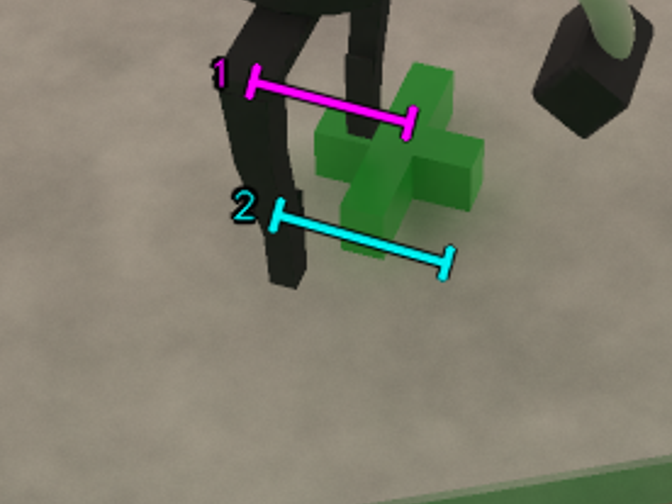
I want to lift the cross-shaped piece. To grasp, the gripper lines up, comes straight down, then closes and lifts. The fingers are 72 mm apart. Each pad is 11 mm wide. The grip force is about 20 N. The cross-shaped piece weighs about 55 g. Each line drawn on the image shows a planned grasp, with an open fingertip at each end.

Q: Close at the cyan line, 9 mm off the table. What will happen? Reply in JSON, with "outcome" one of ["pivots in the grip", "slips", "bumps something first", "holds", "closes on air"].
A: {"outcome": "holds"}
